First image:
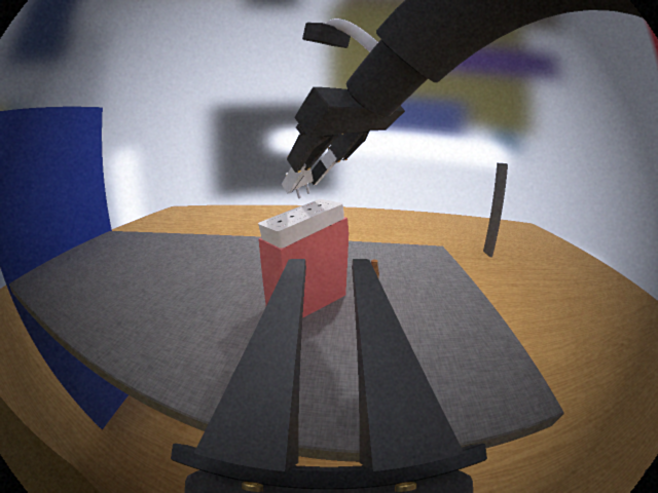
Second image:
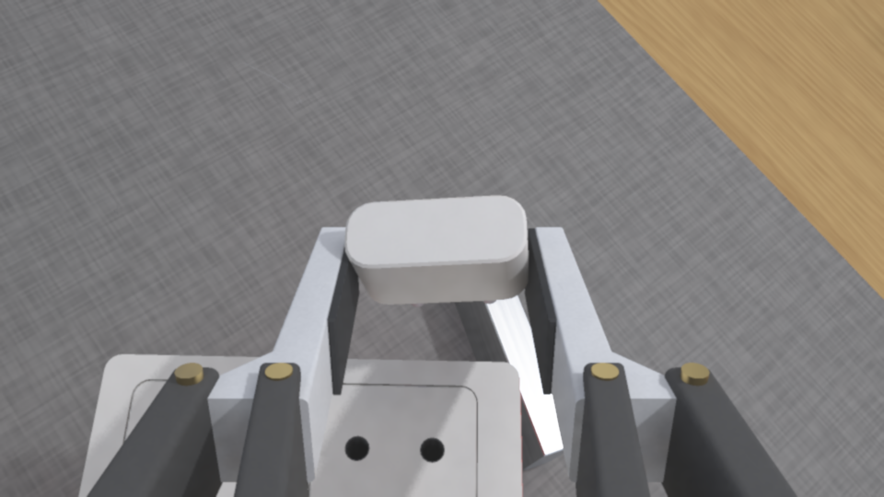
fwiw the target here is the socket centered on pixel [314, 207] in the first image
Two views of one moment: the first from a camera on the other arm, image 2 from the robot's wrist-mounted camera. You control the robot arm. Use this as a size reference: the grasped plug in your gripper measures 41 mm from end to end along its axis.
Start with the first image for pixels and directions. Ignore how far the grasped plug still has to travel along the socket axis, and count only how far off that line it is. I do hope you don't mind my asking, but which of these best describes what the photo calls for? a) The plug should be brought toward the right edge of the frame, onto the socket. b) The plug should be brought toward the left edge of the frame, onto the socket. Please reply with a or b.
a
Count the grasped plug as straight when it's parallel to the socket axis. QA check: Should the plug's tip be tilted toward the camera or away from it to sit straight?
The tip should be tilted 4° toward the camera.
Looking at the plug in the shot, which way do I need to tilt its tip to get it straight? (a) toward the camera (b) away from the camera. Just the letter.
a
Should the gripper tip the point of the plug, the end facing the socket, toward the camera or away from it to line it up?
Toward the camera
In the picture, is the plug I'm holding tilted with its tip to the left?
No
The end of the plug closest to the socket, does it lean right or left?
It leans right.
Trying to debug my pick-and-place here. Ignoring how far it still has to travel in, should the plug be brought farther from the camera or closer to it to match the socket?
Closer
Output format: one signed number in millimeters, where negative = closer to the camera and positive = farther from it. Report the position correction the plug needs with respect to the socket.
-38.7
